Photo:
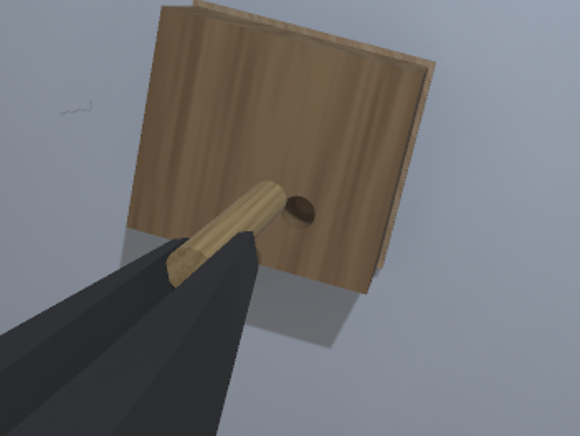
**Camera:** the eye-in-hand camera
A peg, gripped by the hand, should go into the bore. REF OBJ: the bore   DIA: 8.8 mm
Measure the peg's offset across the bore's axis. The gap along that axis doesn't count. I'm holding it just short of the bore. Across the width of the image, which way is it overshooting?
To the left.
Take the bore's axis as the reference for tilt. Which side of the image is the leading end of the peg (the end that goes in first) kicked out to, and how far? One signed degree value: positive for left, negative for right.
-2°
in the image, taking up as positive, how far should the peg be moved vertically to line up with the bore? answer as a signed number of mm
-9 mm
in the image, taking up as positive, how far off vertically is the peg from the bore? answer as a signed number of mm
+9 mm
